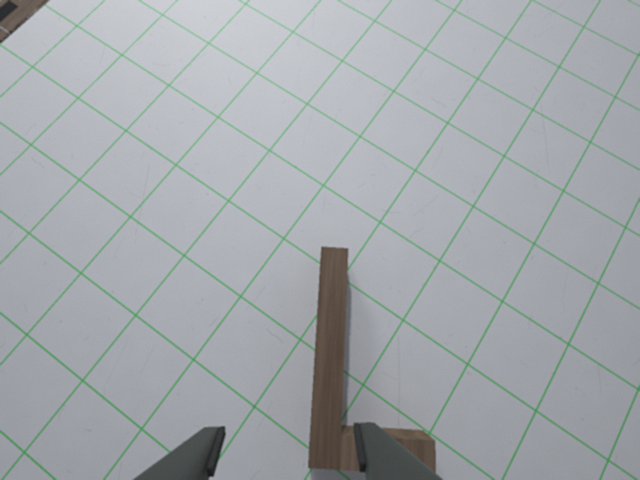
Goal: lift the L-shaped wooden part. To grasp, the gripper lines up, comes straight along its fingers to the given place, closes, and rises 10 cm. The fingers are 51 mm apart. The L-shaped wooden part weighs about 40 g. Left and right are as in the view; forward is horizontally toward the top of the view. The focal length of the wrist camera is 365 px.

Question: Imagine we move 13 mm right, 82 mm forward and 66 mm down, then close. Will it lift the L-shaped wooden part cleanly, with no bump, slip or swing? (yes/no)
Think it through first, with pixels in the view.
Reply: Open fingertips: (280, 262) and (360, 260)
Their height above the table: 12 mm
Way in: clear.
The fingers overlap it by 15 mm from their tips.
Width at the pads: 16 mm
Once gripped, the pads press on it head-on.
Weight: about 40 g
Center of mass: (344, 377)
The pads can hold that.
Answer: yes

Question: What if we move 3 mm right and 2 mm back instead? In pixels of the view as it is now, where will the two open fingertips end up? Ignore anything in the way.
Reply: (232, 436) and (360, 432)

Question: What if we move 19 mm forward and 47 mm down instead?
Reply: (248, 369) and (343, 367)

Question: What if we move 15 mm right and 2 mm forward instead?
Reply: (263, 425) and (390, 421)

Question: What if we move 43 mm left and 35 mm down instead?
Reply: (154, 412) and (259, 409)

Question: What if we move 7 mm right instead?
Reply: (243, 430) and (371, 427)

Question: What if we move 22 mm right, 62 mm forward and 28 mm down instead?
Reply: (288, 285) and (386, 283)

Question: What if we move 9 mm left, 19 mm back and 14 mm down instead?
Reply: (208, 472) and (328, 468)

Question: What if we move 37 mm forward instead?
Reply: (231, 335) and (351, 332)
